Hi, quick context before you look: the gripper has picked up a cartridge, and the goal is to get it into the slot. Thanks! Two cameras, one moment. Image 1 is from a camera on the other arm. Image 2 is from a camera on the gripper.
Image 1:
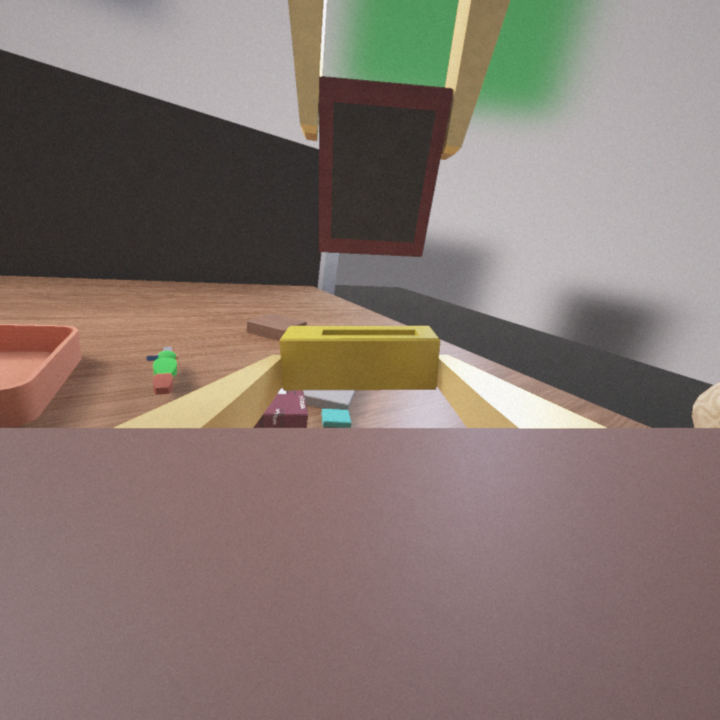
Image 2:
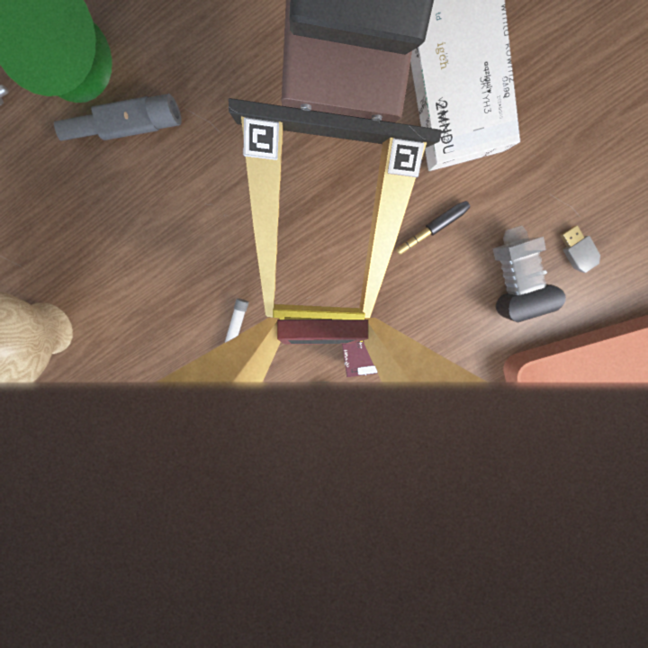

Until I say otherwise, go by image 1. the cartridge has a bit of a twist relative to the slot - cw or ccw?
ccw
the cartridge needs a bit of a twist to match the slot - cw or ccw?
cw
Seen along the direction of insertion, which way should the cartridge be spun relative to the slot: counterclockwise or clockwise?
It should be spun clockwise.
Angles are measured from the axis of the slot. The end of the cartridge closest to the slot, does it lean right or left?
It leans left.
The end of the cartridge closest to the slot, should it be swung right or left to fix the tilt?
It should be swung right.
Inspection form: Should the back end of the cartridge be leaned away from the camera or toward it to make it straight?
The back end should be leaned 18° away from the camera.
